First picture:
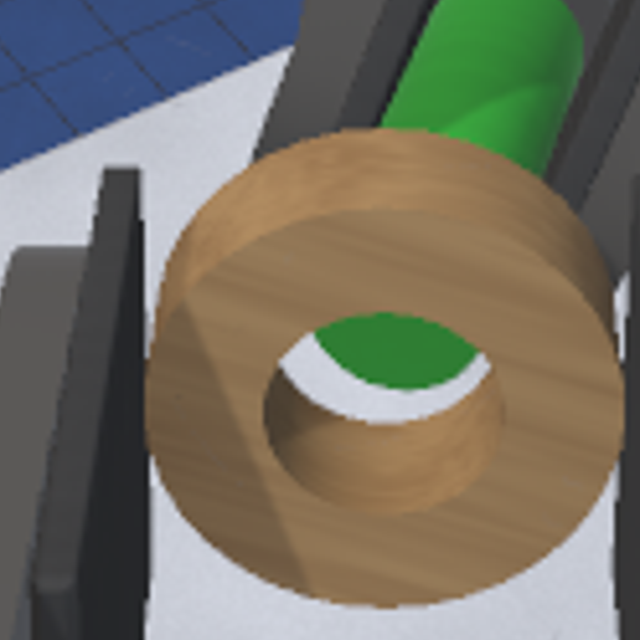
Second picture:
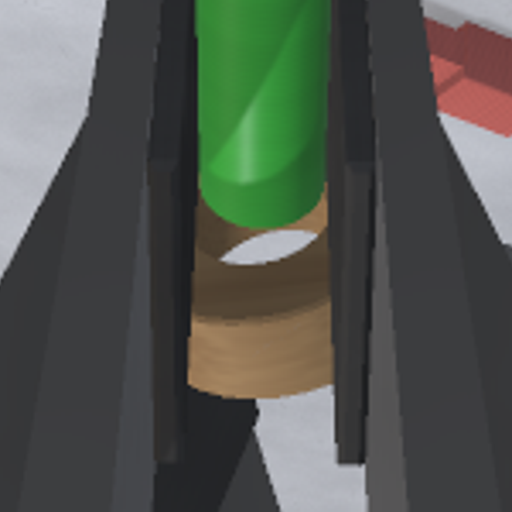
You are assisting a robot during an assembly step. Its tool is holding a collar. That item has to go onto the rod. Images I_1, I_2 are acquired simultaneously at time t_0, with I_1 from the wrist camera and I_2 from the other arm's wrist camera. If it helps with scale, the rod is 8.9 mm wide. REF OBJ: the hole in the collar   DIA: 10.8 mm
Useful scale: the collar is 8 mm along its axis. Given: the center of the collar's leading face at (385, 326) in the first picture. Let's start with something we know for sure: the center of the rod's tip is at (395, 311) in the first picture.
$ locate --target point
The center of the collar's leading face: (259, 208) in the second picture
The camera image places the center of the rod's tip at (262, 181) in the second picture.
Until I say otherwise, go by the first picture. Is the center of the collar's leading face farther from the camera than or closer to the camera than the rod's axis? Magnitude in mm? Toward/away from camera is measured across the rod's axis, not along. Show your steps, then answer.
The first picture: leading end at (385, 326), rod at (395, 311)
The second picture: leading end at (259, 208), rod at (262, 181)
Let g be the gap along the axis, d the offset away from the first picture's camera, and s the offset to the right in the first picture
s ≈ -0.2 mm
In the first picture it looks 0.8 mm out along the axis: 0.55 g + 0.83 d = 0.8
In the second picture it looks 1.9 mm out along the axis: 0.69 g - 0.73 d + 0.01 s = 1.9
Solving: g = 2.2 mm, d = -0.5 mm
So: Closer, 0.5 mm

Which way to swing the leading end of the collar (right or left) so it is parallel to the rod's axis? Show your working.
Leading end at (385, 326)
10 mm back along its center line: (383, 445)
If it were straight, that would be at (337, 442)
The difference has a component of 43.9 px right
At about 22.72 px/mm, that's 43.9 / 22.72 = 1.9 mm
Its tail end leans asin(1.9 / 10) = 11° that way, so its leading end points left
So: Right
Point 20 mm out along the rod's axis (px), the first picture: (296, 553)
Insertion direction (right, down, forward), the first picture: [0.21, -0.46, 0.86]
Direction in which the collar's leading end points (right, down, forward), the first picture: [0.01, -0.47, 0.88]
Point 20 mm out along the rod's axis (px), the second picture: (260, 363)
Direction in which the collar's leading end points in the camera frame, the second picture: [-0.20, -0.81, -0.55]
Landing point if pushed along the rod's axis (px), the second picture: (259, 186)
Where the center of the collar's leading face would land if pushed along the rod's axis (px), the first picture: (395, 302)

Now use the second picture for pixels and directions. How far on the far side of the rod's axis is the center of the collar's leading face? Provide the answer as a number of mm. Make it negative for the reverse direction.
-0.5
